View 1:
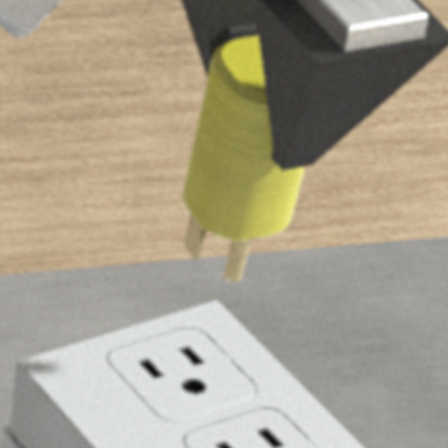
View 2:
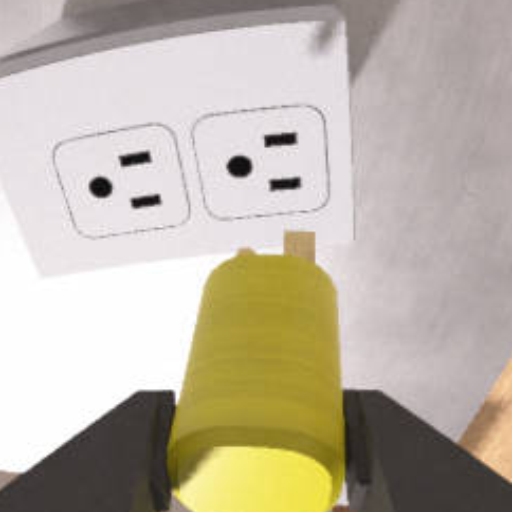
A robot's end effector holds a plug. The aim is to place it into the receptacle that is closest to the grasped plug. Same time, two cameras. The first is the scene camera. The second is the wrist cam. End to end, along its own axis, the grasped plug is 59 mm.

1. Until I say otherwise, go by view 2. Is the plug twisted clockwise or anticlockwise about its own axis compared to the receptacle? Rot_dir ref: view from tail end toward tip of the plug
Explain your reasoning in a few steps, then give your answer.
Across its tip, its midline runs from [235, 254] to [312, 258]
Matched to the receptacle, that would run from [236, 258] to [312, 254]
So it's rolled about 7° clockwise
Final answer: Clockwise
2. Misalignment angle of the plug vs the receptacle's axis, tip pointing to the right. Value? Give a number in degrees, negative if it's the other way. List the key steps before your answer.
Tip at [273, 256]
50 mm back along its center line: [258, 442]
If it were straight, that would be at [285, 436]
The difference has a component of 27.2 px to the left
At about 6.6 px/mm, that's 27.2 / 6.6 = 4.1 mm
Its tail end leans asin(4.1 / 50) = 5° that way, so its tip points to the right
Final answer: 5
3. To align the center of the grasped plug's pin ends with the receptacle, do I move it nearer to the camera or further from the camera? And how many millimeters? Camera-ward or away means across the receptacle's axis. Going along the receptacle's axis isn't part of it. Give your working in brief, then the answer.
View 2: tip at [273, 256], receptacle at [262, 164]
View 1: tip at [222, 262], receptacle at [181, 373]
Let g be the gap along the axis, d the offset away from view 2's camera, and s the offset to the right in view 2
s ≈ 1.1 mm
In view 2 it looks 20.1 mm out along the axis: 0.39 g + 0.92 d - 0.01 s = 20.1
In view 1 it looks 28.9 mm out along the axis: 0.79 g + 0.36 d + 0.5 s = 28.9
Solving: g = 32.1 mm, d = 8.2 mm
Final answer: 8.2 mm nearer
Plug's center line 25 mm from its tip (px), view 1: [241, 182]
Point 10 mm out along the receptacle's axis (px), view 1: [186, 342]
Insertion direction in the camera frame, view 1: [-0.07, 0.70, 0.71]
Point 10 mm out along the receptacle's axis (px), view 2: [263, 180]
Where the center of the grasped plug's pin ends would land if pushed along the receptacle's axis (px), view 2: [269, 191]
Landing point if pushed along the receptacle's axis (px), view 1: [206, 363]
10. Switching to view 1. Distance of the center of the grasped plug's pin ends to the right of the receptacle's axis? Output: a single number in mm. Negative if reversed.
5.9
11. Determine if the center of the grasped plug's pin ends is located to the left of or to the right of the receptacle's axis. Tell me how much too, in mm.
5.9 mm right
